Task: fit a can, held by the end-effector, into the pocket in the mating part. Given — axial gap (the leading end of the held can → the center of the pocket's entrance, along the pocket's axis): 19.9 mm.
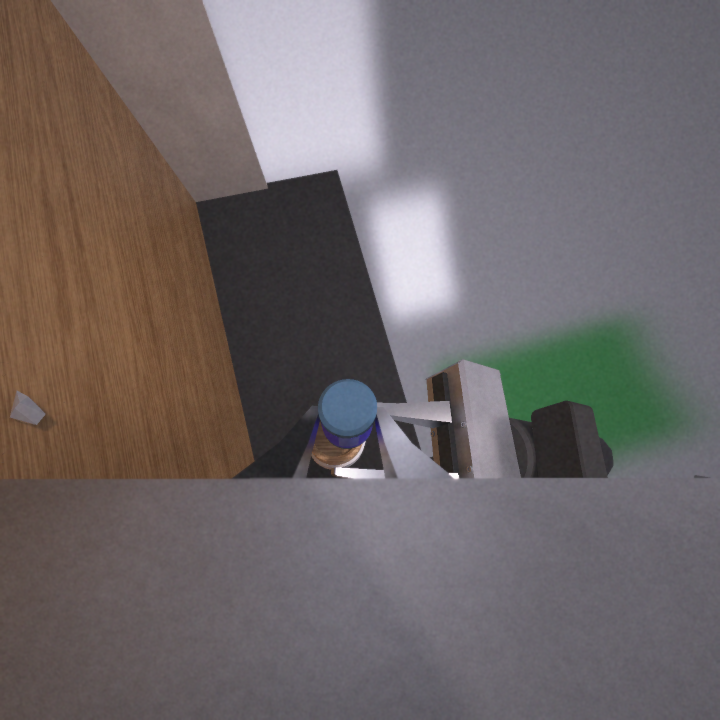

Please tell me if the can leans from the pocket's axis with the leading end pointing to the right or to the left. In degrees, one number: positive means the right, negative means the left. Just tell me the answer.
0
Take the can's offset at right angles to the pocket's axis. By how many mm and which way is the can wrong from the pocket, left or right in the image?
7.4 mm right
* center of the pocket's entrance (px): (335, 432)
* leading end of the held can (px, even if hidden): (347, 424)
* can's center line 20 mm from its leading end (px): (347, 414)
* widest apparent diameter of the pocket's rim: 47 px
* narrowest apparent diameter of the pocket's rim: 45 px
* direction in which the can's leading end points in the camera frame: [-0.08, 0.44, 0.89]
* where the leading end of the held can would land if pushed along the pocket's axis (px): (347, 432)
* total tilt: 0°
